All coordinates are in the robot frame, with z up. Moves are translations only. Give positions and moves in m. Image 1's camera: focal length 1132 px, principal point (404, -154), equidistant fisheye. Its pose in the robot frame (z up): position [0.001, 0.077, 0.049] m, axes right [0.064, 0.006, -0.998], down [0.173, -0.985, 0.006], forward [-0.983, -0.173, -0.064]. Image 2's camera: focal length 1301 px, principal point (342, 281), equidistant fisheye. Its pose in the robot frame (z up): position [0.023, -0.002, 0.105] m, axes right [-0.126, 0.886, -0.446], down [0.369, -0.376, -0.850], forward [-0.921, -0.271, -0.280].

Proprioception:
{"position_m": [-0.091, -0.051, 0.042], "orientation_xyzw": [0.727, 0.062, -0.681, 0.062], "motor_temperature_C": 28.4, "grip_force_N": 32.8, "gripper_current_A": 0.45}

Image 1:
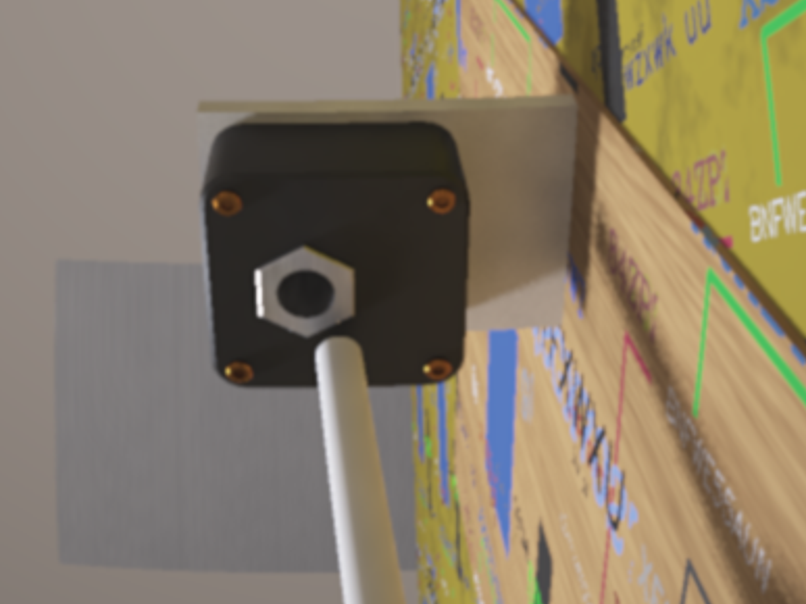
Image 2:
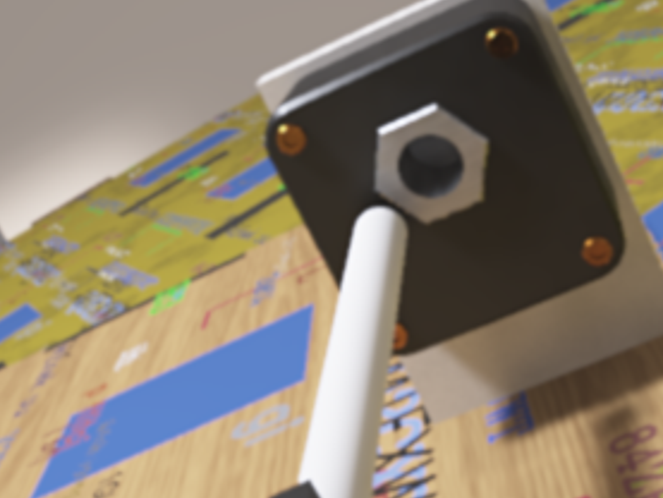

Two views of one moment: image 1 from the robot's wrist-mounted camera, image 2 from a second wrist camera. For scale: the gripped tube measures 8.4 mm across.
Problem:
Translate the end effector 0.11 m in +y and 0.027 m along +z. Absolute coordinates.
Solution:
[-0.091, 0.059, 0.069]
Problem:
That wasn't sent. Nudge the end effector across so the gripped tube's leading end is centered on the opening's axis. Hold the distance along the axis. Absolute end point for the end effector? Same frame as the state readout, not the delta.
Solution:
[-0.091, -0.039, 0.048]
